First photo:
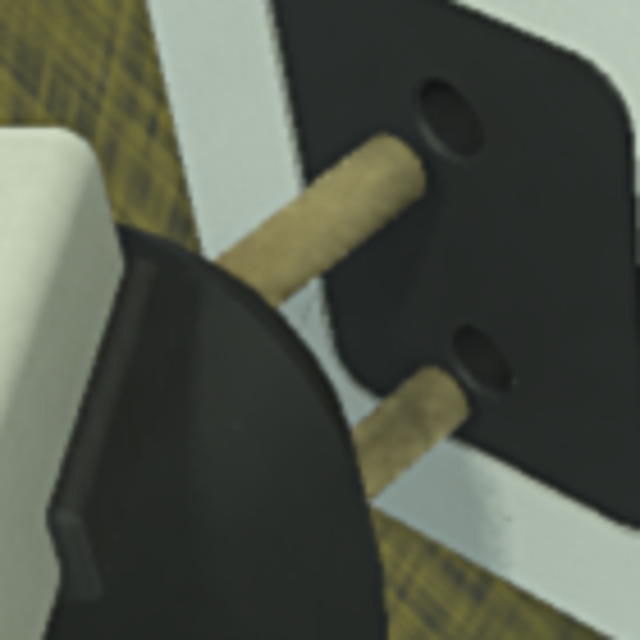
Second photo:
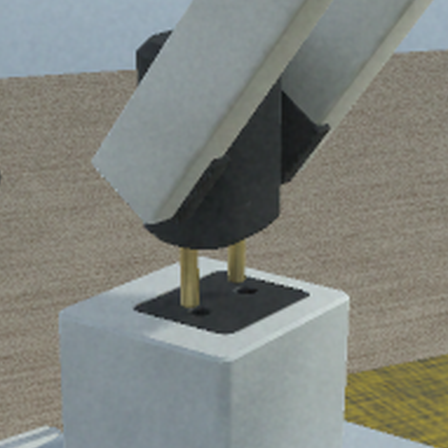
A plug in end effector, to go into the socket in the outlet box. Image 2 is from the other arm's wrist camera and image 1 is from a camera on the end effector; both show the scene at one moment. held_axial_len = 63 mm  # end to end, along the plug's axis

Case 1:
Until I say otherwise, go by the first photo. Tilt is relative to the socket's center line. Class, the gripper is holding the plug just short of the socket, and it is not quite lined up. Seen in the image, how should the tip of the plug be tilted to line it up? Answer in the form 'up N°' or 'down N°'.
down 2°

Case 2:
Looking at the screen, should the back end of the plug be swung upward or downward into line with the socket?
upward

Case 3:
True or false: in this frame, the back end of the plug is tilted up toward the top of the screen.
False

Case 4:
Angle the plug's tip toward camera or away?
away

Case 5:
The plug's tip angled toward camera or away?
toward

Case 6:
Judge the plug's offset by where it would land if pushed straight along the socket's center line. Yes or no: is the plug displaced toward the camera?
No
